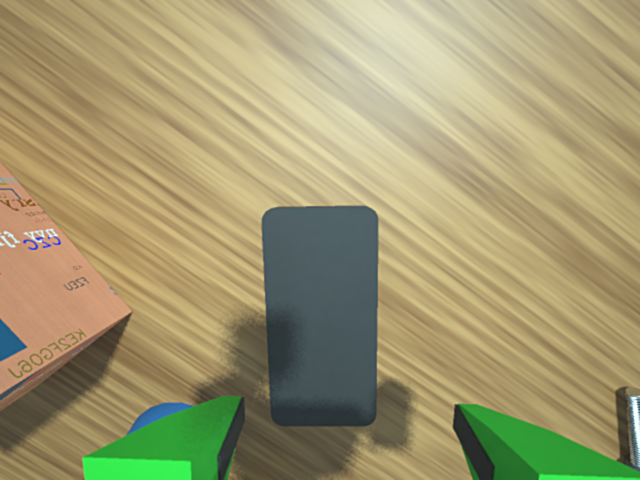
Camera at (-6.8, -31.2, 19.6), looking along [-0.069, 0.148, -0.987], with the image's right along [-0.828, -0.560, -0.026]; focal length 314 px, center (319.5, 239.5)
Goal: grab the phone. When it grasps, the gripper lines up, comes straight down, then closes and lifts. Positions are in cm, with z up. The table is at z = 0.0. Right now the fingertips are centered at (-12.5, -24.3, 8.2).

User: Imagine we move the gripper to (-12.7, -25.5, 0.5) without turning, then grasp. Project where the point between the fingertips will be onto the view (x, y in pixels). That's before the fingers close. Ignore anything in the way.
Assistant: (354, 316)

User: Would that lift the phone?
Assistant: No

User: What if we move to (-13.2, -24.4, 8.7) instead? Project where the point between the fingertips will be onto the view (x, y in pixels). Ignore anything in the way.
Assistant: (364, 430)
